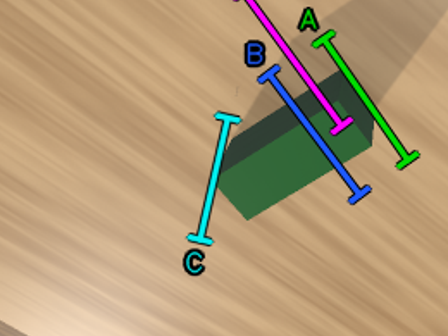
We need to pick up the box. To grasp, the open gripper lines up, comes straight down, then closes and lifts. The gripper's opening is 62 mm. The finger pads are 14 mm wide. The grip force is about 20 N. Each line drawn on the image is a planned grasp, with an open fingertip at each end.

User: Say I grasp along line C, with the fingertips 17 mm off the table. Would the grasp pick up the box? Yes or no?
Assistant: No
